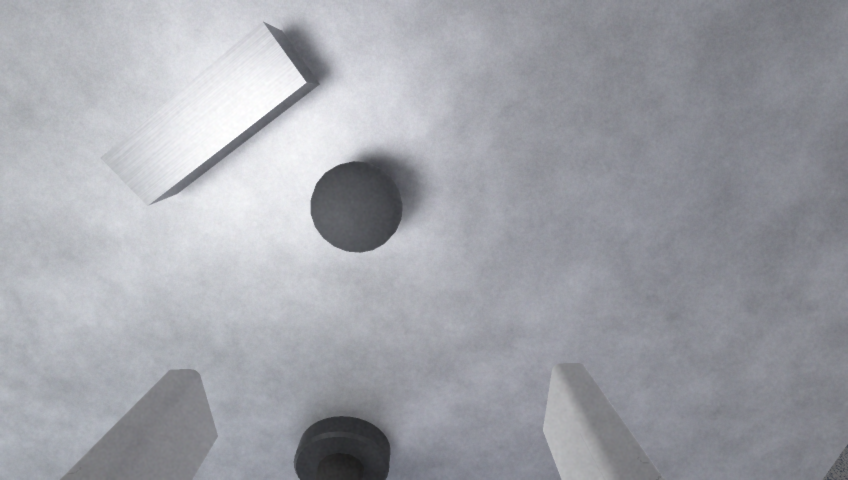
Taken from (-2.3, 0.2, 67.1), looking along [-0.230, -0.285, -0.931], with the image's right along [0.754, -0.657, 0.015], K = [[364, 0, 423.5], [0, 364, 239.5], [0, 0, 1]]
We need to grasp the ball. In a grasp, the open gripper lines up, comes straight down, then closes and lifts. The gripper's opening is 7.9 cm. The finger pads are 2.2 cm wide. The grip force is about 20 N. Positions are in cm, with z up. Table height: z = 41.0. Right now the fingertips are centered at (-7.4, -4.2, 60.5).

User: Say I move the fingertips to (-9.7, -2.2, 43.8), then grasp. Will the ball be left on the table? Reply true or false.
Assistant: false

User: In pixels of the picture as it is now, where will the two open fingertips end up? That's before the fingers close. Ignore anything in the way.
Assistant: (297, 206) and (417, 205)

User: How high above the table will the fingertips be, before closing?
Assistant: 2.8 cm
